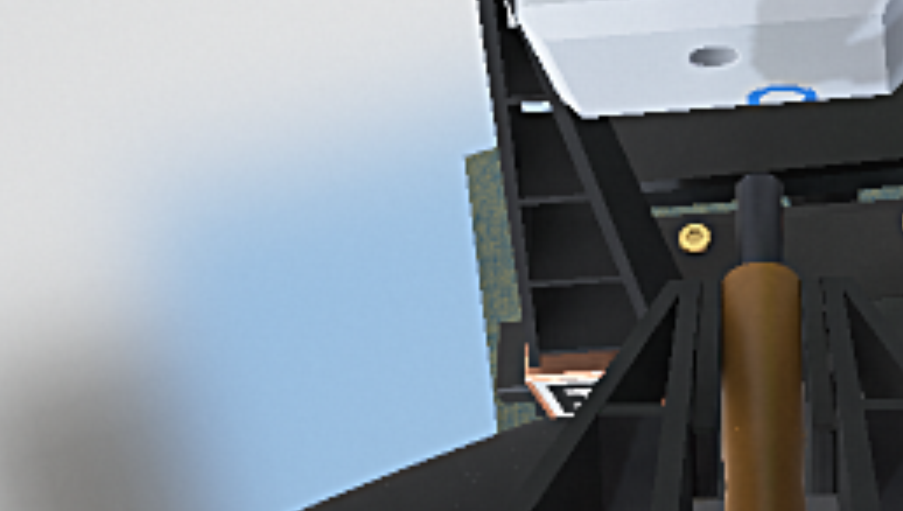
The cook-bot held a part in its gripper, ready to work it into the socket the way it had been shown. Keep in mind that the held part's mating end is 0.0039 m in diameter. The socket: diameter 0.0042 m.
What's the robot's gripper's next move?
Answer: Tilt the part's rear end 21° away from the camera, pivoting on its tip. Move the part 3.4 mm left and 3.4 mm toward the camera. Then slide it straight in.
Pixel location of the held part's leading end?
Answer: (759, 187)
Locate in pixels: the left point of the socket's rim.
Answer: (690, 59)
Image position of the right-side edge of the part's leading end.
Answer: (782, 187)
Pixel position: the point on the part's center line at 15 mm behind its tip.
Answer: (762, 331)
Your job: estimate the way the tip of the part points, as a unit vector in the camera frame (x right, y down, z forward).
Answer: [-0.03, -0.75, 0.67]
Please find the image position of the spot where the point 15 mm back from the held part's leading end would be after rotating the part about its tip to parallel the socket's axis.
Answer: (766, 360)
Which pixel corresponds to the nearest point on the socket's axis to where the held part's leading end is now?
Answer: (718, 174)
